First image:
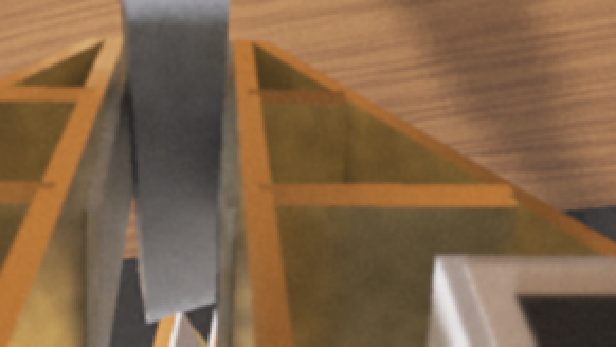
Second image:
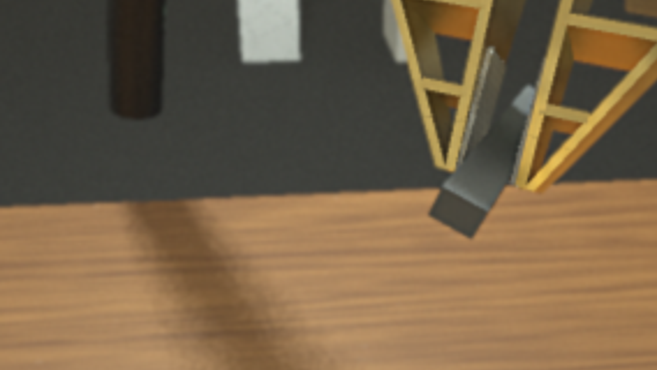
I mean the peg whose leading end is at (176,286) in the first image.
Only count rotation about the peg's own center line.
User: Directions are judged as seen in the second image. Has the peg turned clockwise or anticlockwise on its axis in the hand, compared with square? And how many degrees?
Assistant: 16° clockwise
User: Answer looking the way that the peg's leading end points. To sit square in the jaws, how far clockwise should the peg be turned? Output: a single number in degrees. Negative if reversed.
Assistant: +16
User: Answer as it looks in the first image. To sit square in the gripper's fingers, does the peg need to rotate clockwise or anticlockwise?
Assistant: clockwise
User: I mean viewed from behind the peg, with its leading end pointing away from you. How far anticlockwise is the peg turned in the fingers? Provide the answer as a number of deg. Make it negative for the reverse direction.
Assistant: +16
